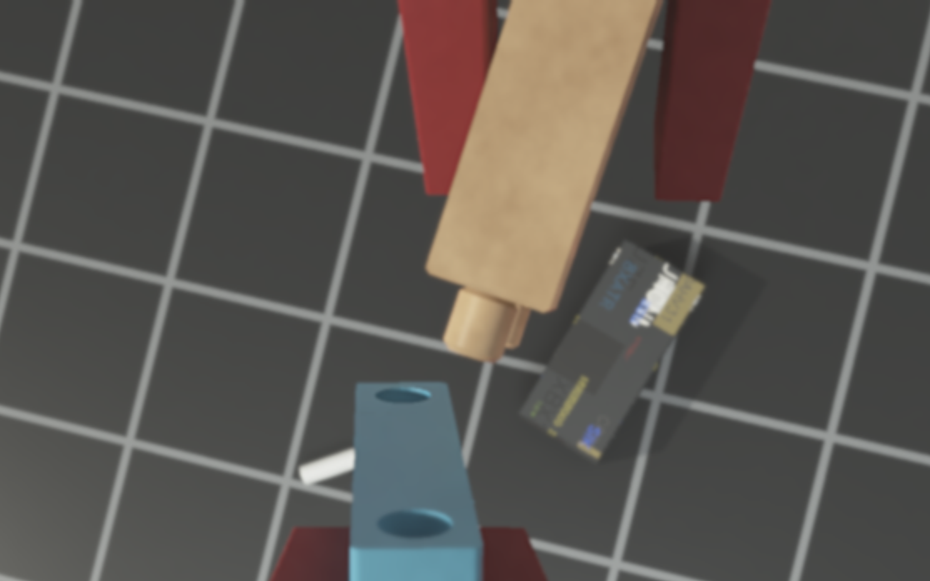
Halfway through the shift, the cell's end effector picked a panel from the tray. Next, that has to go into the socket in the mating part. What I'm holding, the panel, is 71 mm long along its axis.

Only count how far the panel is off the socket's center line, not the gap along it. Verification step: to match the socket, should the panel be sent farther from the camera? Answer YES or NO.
NO

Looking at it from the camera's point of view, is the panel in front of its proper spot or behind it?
behind

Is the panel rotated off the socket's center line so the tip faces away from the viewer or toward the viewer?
Toward

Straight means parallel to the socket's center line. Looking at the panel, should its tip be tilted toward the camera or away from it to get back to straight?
away

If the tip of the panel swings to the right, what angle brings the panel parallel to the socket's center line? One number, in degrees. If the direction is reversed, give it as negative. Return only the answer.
18

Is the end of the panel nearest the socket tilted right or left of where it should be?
left

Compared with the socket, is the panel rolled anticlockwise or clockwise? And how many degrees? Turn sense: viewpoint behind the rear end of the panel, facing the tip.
Clockwise, 11°

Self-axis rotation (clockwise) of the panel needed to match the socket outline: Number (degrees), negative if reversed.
-11

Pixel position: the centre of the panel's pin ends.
x=484, y=348

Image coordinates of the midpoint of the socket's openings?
x=407, y=449

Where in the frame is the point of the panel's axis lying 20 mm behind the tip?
x=545, y=168

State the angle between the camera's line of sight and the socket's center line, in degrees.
71°

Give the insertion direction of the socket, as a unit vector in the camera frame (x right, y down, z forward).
[-0.01, 0.93, 0.36]

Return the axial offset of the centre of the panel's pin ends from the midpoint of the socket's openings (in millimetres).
7 mm

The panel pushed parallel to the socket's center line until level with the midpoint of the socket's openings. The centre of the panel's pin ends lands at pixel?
x=483, y=406

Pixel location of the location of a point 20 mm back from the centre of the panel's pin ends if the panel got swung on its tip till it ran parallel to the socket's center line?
x=489, y=159

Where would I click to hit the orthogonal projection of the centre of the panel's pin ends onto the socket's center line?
x=408, y=385
